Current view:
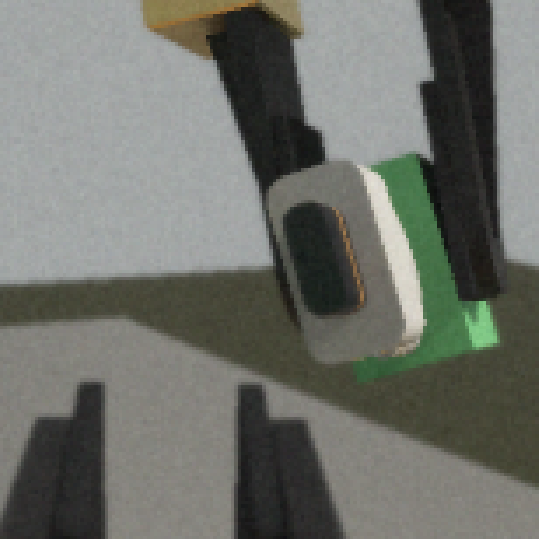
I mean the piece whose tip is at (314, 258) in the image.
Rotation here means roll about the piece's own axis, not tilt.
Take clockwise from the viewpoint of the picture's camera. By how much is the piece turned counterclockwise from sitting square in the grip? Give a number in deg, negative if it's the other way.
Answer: 6

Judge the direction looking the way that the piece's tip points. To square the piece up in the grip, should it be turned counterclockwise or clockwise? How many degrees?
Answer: 6 degrees counterclockwise

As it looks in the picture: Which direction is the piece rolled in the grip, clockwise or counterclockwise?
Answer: Counterclockwise
